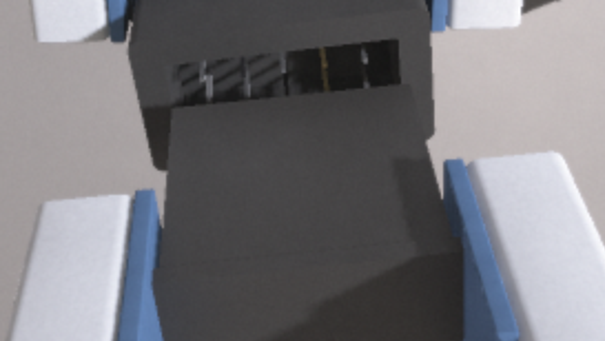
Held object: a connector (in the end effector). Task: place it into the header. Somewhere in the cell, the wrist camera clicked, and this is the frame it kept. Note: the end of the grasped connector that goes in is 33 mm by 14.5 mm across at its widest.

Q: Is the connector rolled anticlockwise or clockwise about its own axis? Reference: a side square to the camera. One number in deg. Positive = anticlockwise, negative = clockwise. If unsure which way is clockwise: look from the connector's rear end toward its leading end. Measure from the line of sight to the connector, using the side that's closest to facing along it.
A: 0
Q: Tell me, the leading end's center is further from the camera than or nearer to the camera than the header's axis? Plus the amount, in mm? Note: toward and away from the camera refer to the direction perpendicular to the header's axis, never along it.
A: Further, 2.7 mm
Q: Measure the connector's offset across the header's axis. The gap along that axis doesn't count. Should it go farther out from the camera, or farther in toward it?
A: Farther in toward the camera, 2.7 mm.
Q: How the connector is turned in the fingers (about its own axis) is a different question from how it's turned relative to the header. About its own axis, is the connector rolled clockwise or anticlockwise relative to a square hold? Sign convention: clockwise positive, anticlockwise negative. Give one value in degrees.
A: 0
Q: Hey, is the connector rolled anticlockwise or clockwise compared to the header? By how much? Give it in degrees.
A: Clockwise, 1°
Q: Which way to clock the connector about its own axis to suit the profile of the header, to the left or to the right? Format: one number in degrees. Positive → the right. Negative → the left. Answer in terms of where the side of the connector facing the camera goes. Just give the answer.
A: -1
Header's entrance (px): (286,93)
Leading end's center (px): (295,134)
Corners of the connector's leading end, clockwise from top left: (172,106), (409,82), (412,160), (186,184)
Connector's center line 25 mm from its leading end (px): (309,283)
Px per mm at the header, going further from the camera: 5.4
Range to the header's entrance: 13.6 cm
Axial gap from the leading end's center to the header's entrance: 5.7 mm
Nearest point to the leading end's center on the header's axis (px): (288,120)
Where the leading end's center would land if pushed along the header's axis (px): (292,107)
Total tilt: 0°
